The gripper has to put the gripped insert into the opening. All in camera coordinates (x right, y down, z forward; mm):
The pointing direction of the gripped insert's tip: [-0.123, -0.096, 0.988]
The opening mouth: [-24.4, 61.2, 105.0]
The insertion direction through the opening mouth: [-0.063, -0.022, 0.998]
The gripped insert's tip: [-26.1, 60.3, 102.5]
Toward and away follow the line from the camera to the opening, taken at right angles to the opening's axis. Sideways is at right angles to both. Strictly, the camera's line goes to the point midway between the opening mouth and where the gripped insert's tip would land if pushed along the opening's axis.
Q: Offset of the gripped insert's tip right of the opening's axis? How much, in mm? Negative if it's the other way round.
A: -2.1
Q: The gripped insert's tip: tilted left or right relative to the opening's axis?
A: Left
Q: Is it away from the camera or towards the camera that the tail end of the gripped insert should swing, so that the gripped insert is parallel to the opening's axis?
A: Towards
